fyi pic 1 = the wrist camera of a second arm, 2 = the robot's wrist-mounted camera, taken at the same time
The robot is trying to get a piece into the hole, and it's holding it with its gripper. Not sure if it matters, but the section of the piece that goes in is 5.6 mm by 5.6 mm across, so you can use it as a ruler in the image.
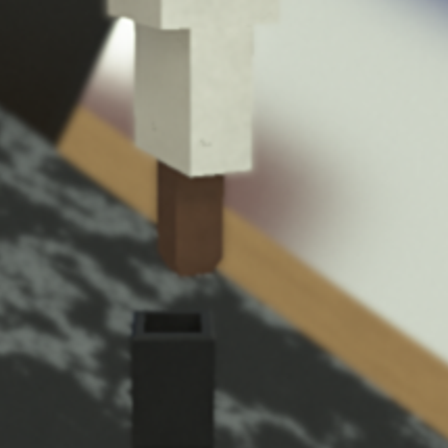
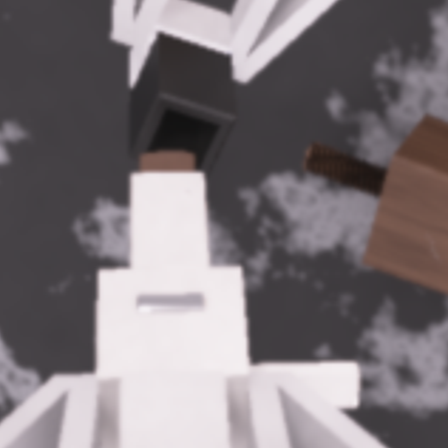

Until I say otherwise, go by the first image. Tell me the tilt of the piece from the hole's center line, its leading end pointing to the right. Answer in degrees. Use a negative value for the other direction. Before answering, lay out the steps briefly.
Leading end at (189, 271)
20 mm back along its center line: (190, 87)
If it were straight, that would be at (190, 87)
The difference has a component of 0.4 px to the left
At about 9.58 px/mm, that's 0.4 / 9.58 = 0.0 mm
Its tail end leans asin(0.0 / 20) = 0° that way
So: 0
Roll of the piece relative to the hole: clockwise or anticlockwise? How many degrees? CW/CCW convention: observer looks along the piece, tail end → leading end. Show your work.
Across its leading end, its midline runs from (174, 273) to (205, 269)
Matched to the hole, that would run from (173, 271) to (206, 271)
So it's rolled about 22° anticlockwise
So: Anticlockwise, 22°
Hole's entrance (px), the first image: (172, 322)
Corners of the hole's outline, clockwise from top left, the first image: (145, 312), (200, 312), (202, 332), (143, 332)
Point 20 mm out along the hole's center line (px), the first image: (172, 143)
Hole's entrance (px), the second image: (182, 139)
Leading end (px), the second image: (167, 166)
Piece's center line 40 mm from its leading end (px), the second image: (174, 437)
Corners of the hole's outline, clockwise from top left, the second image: (166, 107), (220, 125), (199, 169), (145, 153)
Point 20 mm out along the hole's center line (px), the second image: (186, 253)
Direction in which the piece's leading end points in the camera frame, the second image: [-0.02, -0.55, 0.84]
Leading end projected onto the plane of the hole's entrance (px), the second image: (166, 135)
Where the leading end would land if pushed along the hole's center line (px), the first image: (189, 321)
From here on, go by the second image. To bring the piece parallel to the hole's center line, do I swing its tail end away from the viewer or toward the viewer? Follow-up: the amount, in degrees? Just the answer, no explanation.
0°
